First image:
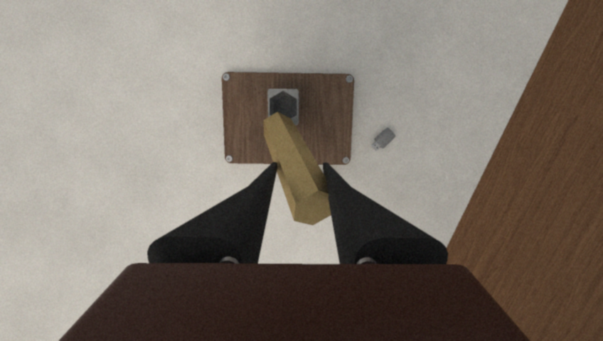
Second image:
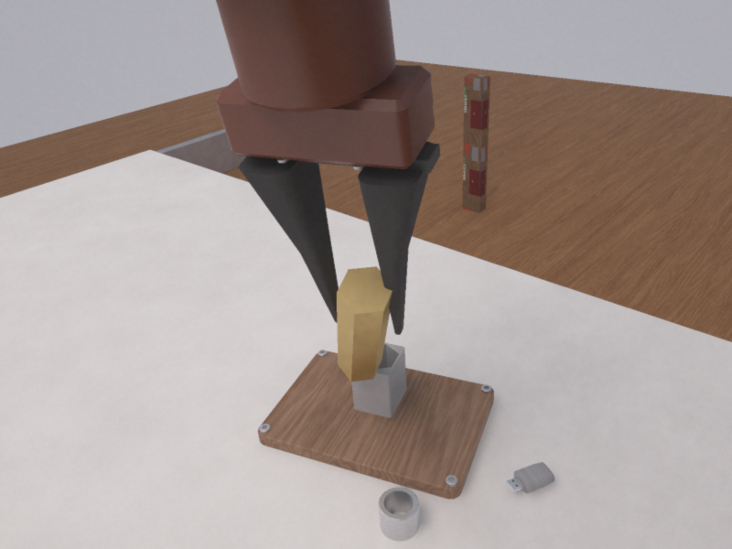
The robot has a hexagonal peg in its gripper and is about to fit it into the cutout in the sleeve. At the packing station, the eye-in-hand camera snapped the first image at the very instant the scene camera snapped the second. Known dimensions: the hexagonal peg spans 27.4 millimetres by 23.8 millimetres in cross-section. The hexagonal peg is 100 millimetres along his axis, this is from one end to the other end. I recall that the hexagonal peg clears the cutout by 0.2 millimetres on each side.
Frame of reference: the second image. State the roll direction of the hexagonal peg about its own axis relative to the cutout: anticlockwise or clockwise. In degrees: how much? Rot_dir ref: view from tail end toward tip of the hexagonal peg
0 degrees

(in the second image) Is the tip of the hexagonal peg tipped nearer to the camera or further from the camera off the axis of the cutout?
Further

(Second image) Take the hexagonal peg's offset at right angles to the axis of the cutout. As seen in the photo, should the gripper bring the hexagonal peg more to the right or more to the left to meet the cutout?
It should bring it more to the right.

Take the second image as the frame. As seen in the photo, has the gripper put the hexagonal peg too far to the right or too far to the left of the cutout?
It has put it too far to the left.

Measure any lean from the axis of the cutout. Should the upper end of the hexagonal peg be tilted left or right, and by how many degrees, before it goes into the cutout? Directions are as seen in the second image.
Left, 4 degrees

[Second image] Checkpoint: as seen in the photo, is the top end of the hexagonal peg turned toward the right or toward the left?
right

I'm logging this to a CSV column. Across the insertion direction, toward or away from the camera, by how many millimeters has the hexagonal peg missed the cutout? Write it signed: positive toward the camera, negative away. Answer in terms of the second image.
13.7

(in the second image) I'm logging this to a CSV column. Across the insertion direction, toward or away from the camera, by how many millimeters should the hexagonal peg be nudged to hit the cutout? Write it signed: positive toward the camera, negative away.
-13.7
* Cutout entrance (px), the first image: (283, 106)
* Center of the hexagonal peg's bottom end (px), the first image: (277, 126)
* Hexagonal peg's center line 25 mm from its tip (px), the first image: (284, 141)
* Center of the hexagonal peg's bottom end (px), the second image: (359, 361)
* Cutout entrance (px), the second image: (377, 356)
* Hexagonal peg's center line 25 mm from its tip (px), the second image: (361, 347)
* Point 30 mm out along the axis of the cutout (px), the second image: (375, 318)
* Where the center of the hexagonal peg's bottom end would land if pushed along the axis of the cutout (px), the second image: (360, 371)
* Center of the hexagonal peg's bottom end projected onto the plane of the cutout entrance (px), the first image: (278, 126)
